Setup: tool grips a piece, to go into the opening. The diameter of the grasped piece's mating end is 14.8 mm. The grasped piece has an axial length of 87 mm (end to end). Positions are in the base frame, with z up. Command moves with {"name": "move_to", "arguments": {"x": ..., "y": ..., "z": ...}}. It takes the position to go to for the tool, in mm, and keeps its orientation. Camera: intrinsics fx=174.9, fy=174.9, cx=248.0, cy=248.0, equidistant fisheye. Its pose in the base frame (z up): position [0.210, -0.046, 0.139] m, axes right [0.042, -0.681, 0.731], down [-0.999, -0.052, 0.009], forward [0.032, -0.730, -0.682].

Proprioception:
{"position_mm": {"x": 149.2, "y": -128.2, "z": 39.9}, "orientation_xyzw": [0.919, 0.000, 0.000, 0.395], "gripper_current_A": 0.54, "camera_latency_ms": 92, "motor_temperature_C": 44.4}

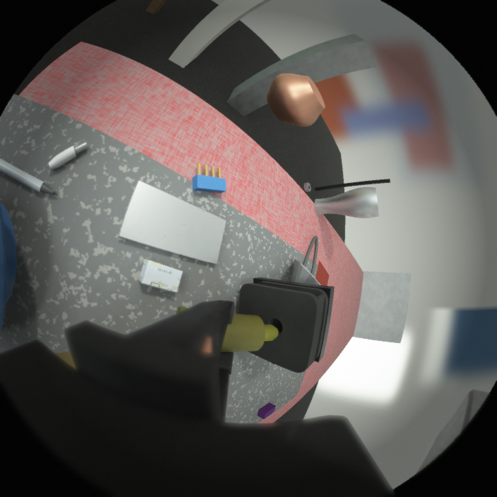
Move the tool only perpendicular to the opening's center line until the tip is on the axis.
{"name": "move_to", "arguments": {"x": 154.4, "y": -128.2, "z": 38.4}}

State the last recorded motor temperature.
44.4 C

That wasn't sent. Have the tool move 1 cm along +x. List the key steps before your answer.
Now at {"x": 149.2, "y": -128.2, "z": 39.9}
Move by {"x": 10.0, "y": 0.0, "z": 0.0}
x: 149.2 + 10.0 = 159.2
y: -128.2 + 0.0 = -128.2
z: 39.9 + 0.0 = 39.9
So: {"name": "move_to", "arguments": {"x": 159.2, "y": -128.2, "z": 39.9}}
